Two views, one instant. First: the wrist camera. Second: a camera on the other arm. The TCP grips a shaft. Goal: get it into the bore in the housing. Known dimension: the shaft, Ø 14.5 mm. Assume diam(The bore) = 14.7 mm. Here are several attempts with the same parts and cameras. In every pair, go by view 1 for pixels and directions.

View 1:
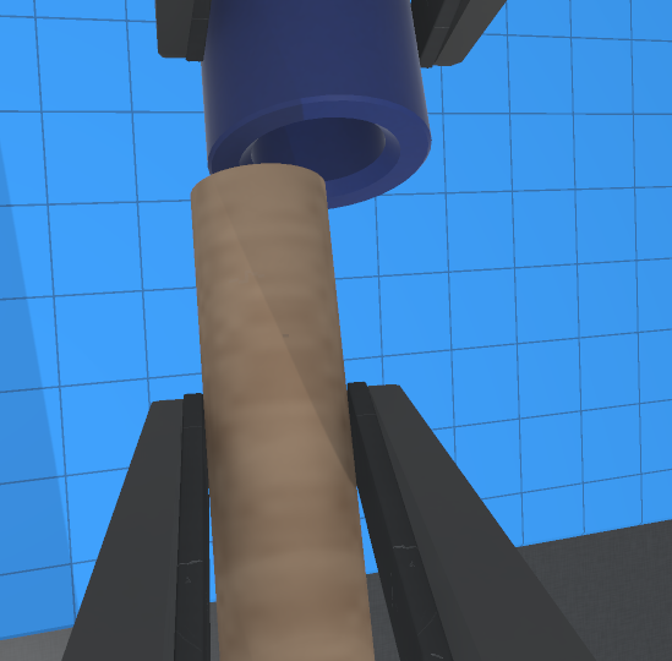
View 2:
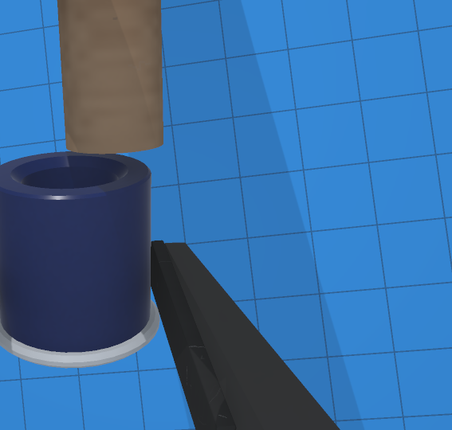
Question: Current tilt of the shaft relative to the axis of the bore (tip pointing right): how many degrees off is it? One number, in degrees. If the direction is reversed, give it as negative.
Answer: 0
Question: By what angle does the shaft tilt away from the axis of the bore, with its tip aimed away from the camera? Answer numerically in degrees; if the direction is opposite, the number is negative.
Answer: -5
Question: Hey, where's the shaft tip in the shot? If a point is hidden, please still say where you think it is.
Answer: (257, 192)
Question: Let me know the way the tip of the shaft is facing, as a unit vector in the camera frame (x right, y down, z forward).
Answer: [-0.08, -0.96, 0.26]

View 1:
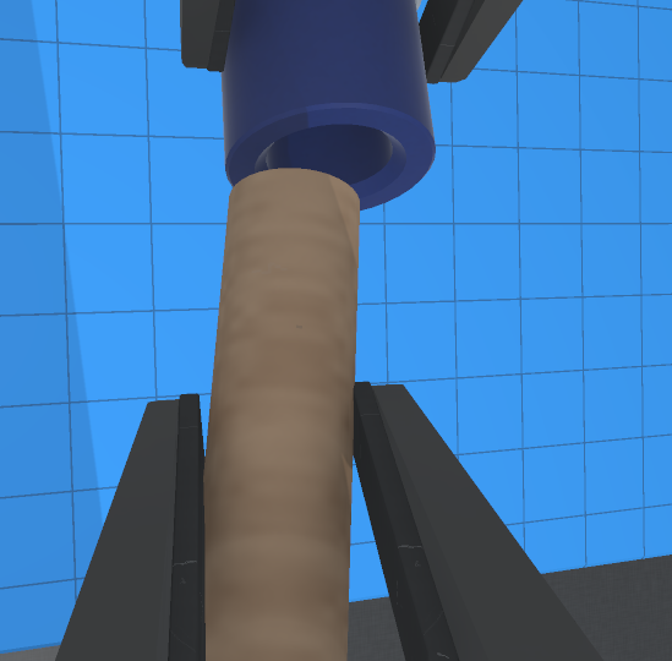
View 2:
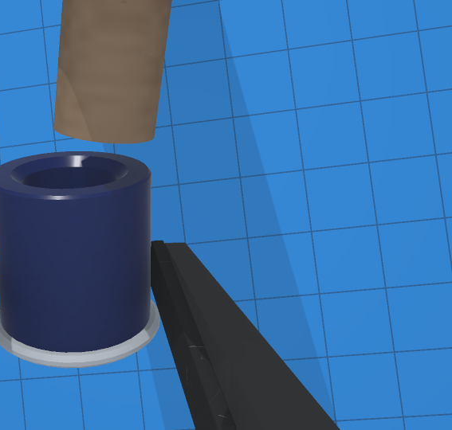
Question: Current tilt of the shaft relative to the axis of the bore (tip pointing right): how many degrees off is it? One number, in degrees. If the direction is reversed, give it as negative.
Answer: 6
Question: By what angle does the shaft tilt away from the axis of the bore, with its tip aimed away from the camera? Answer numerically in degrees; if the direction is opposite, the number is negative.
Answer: 2
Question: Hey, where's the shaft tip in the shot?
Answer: (294, 204)
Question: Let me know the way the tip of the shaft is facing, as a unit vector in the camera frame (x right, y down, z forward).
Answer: [0.07, -0.92, 0.39]

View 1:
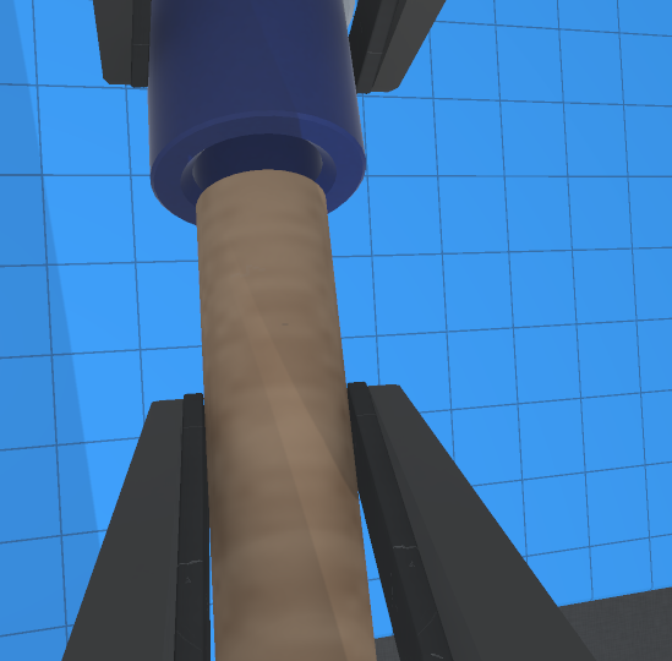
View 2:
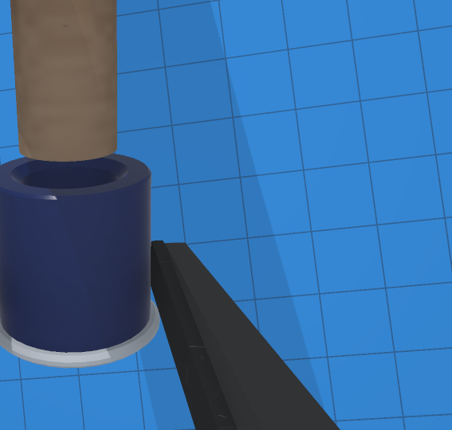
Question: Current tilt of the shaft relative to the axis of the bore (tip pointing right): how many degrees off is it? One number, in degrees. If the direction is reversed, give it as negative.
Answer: 0
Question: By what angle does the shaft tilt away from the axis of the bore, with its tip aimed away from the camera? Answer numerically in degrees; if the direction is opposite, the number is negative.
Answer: 0
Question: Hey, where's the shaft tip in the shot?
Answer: (261, 206)
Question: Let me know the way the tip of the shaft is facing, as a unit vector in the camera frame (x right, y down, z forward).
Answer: [-0.06, -0.91, 0.42]

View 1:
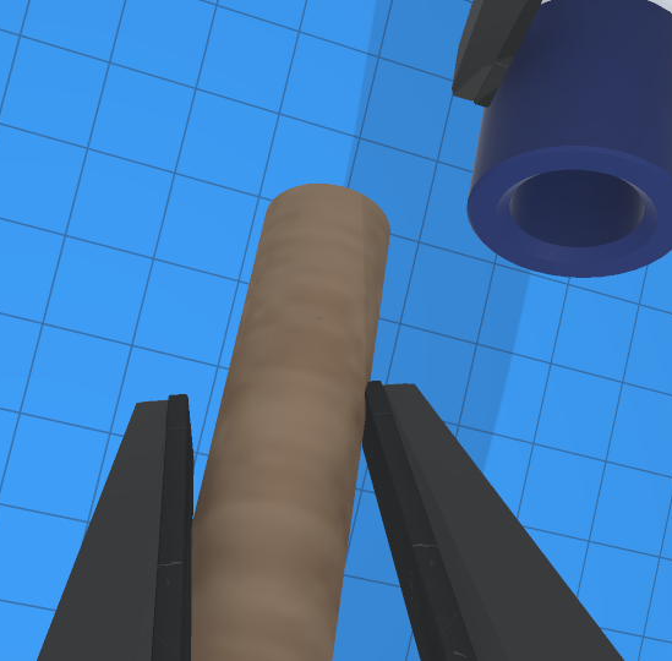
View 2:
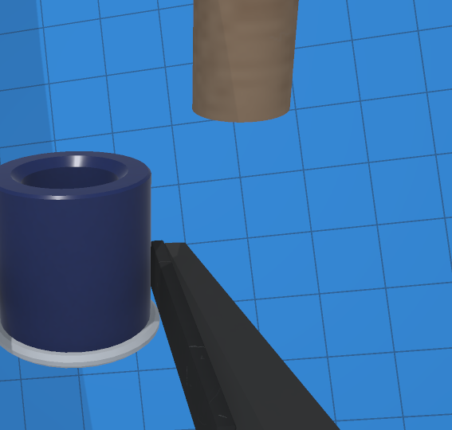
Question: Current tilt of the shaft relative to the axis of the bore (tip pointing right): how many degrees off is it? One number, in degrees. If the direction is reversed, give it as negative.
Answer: -4
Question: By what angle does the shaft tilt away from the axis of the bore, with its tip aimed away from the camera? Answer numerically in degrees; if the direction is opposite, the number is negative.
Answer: 6
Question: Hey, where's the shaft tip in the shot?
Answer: (327, 227)
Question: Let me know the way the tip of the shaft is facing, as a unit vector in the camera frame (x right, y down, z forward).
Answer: [0.19, -0.81, 0.56]

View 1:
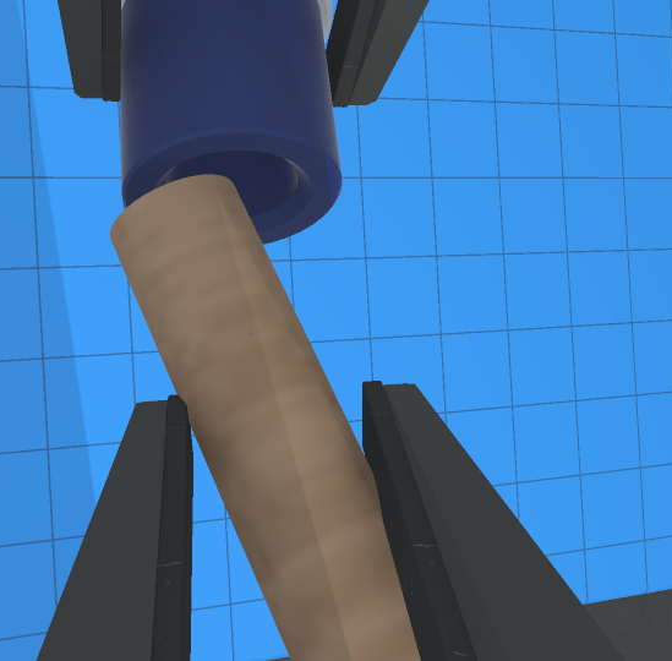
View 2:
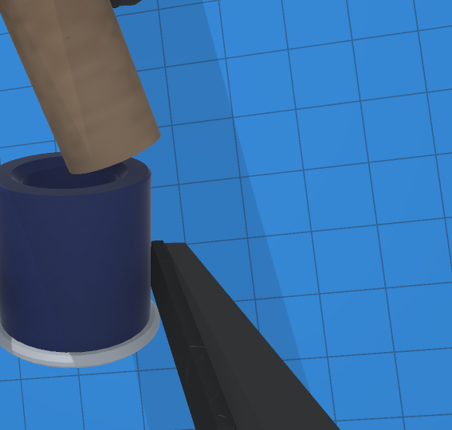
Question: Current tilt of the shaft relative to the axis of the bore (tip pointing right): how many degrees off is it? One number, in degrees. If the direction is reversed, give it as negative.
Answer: -20
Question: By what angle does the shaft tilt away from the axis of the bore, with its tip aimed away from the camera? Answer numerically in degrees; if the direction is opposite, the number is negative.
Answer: -6
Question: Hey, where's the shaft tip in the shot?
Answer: (173, 213)
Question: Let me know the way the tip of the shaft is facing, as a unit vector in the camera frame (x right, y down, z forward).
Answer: [-0.40, -0.87, 0.28]

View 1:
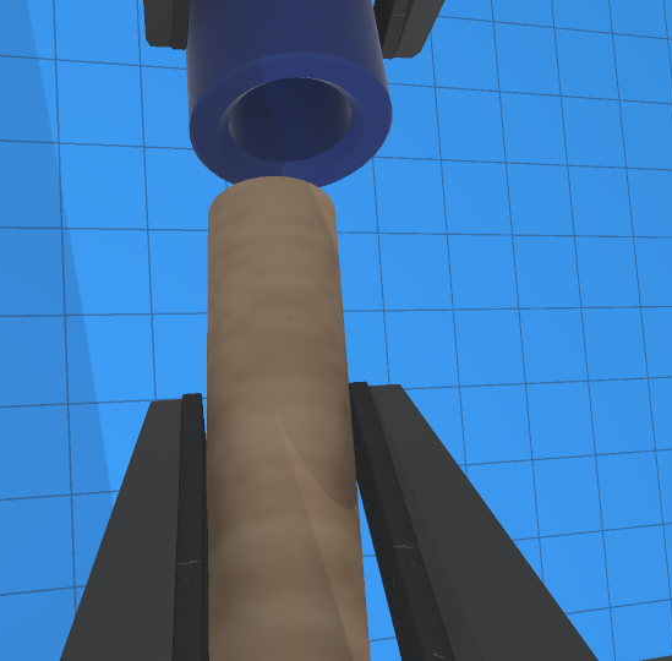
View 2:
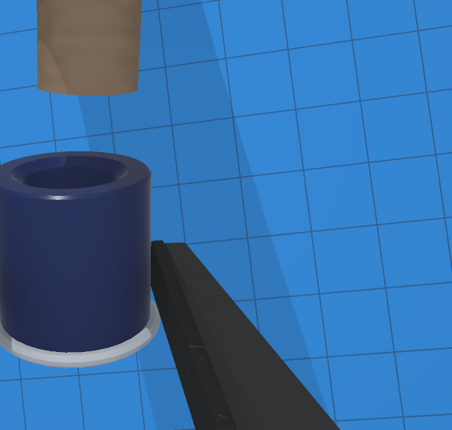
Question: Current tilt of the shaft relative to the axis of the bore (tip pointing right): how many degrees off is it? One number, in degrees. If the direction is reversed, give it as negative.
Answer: 3
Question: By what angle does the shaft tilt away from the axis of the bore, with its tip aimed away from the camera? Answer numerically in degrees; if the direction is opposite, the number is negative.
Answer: 0
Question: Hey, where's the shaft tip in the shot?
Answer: (271, 217)
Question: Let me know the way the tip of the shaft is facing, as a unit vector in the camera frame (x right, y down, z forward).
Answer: [-0.02, -0.86, 0.51]
